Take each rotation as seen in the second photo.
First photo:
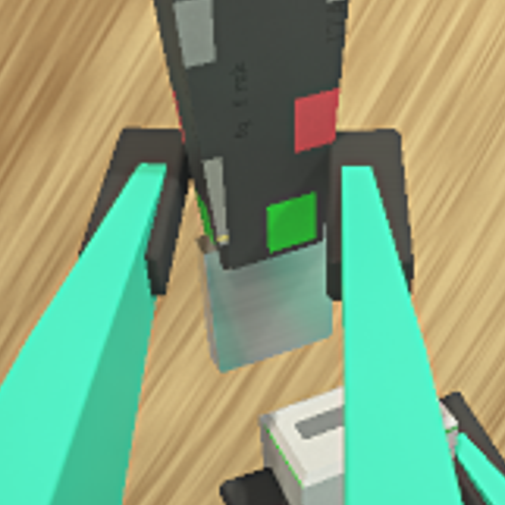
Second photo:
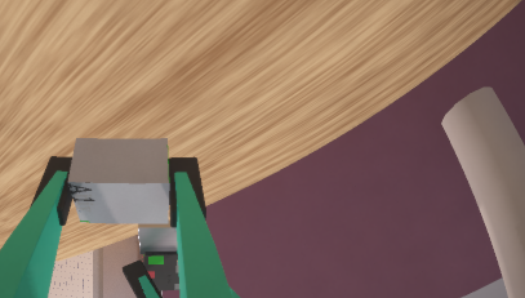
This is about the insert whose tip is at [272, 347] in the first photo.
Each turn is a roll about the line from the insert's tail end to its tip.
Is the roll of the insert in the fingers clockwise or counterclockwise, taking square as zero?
clockwise
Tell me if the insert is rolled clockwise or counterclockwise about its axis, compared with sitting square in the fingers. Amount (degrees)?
clockwise, 27 degrees
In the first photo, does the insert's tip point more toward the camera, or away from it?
away
